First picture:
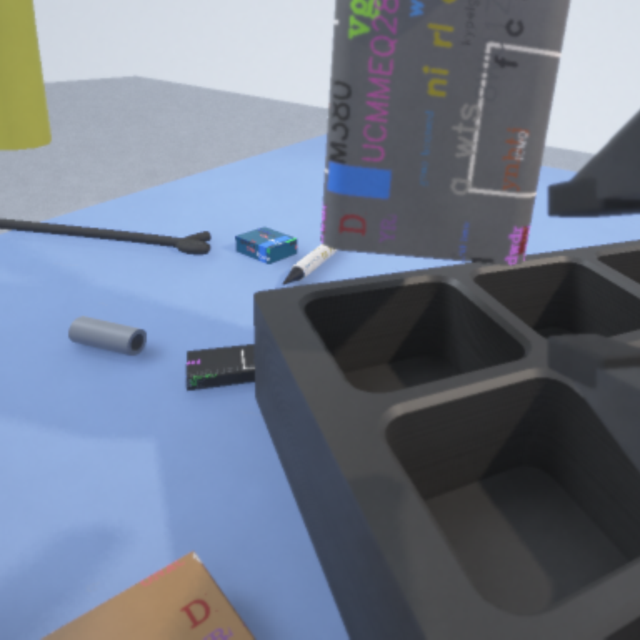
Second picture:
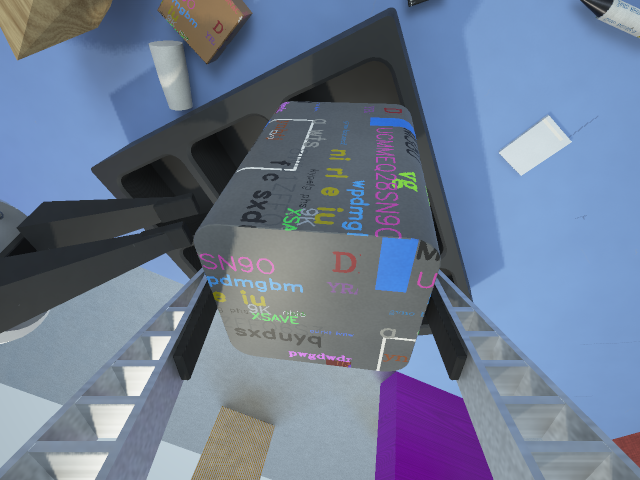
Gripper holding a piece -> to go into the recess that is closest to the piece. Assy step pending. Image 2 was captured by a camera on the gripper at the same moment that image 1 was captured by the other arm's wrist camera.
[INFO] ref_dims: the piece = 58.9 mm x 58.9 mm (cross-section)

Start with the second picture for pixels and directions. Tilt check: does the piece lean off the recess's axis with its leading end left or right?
Left
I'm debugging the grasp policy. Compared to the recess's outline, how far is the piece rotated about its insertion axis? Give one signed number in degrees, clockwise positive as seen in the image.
24°
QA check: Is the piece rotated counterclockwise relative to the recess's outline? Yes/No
No
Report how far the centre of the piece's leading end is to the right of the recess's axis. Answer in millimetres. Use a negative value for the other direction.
0.5
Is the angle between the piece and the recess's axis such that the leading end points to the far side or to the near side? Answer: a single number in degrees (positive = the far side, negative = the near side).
-1
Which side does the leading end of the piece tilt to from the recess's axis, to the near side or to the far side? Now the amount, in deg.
1° to the near side
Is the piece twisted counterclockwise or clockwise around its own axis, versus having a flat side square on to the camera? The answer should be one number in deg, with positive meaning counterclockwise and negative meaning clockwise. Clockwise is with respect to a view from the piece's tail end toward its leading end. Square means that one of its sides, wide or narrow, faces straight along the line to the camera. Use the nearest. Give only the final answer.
8
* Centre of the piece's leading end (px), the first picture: (421, 227)
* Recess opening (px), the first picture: (412, 322)
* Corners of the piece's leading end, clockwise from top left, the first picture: (336, 195), (495, 211), (529, 267), (316, 249)
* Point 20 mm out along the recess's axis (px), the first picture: (417, 270)
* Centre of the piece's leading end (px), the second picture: (340, 166)
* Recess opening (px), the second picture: (349, 137)
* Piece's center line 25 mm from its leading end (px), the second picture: (335, 195)
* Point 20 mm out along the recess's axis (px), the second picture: (343, 152)
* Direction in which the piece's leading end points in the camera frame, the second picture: [0.13, -0.66, 0.74]
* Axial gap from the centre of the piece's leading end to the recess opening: 35.1 mm
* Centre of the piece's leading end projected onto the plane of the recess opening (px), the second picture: (350, 137)
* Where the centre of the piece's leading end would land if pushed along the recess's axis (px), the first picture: (412, 321)
